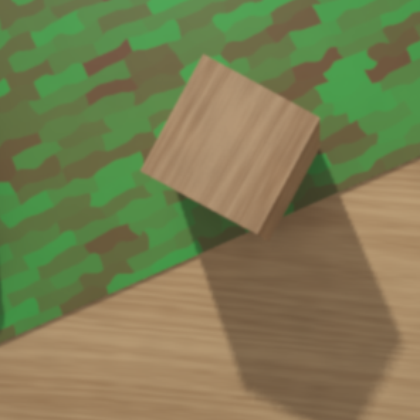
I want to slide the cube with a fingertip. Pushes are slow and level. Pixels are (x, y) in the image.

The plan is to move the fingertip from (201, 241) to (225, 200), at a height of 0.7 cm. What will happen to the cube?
It slides along with almost no turn.
